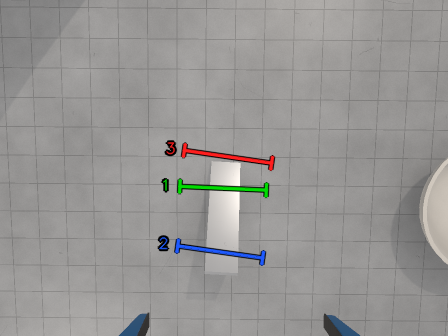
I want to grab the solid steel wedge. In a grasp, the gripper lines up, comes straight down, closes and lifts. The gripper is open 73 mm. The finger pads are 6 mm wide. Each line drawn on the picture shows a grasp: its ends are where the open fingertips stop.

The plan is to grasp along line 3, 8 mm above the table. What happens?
The fingers miss it, and close on air.
